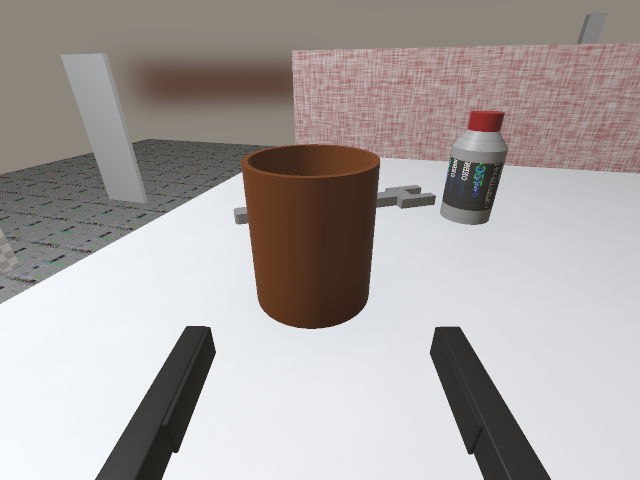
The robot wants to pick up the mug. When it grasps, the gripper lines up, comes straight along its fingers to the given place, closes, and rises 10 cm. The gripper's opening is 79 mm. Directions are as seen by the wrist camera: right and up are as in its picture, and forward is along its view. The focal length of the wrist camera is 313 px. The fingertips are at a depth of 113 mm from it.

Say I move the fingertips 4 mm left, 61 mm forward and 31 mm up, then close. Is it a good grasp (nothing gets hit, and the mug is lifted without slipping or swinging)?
No

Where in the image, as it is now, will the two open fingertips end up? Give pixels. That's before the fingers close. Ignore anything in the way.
[244, 249] and [386, 249]

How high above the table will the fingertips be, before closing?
47 mm

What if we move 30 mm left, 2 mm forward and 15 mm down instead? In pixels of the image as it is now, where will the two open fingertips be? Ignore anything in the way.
[132, 379] and [347, 380]

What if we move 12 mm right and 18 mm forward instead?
[255, 325] and [444, 326]
